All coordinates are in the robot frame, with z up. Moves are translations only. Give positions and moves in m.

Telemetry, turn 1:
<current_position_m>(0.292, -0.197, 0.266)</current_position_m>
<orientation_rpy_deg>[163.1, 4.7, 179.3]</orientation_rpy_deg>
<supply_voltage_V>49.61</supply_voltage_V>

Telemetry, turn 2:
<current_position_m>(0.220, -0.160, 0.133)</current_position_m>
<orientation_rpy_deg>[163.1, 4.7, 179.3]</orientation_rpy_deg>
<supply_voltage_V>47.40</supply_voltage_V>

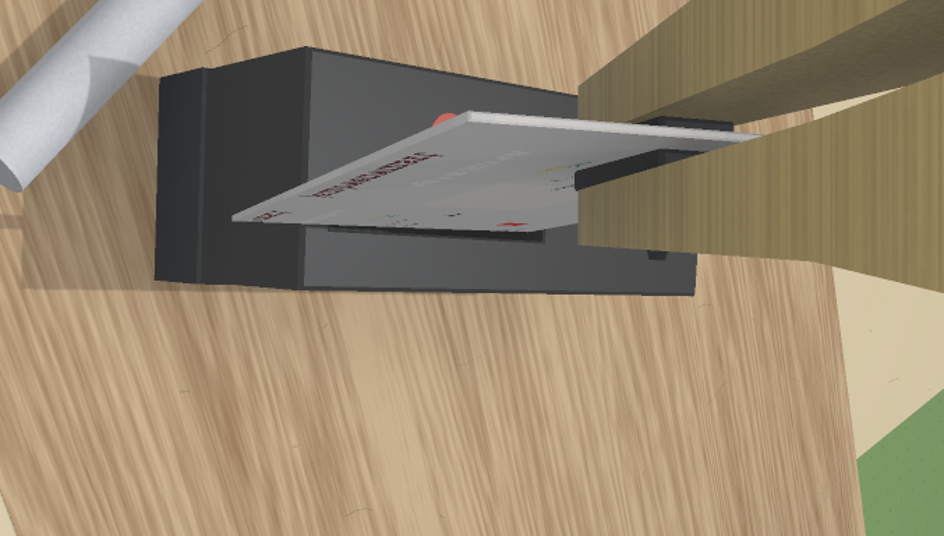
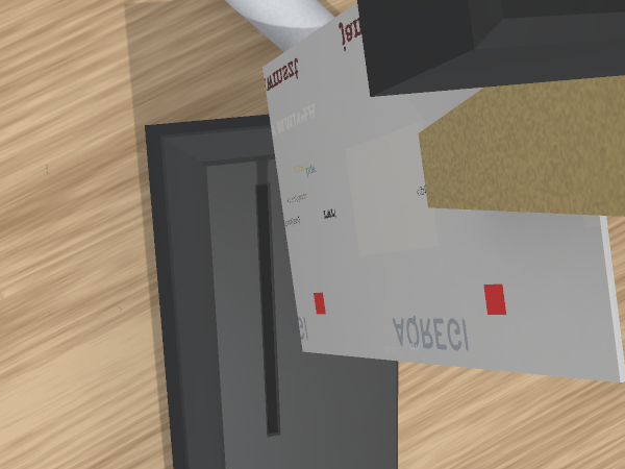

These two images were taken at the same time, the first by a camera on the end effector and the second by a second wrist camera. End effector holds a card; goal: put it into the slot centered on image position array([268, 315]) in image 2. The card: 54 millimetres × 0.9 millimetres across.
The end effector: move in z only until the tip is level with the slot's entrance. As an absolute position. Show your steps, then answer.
Now at (0.220, -0.160, 0.133)
Move by (0.000, 0.000, -0.014)
x: 0.220 + 0.000 = 0.220
y: -0.160 + 0.000 = -0.160
z: 0.133 - 0.014 = 0.119
Final answer: (0.220, -0.160, 0.119)

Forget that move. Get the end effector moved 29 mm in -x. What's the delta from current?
(-0.029, 0.000, 0.000)

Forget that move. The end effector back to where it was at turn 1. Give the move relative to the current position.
(0.072, -0.037, 0.133)
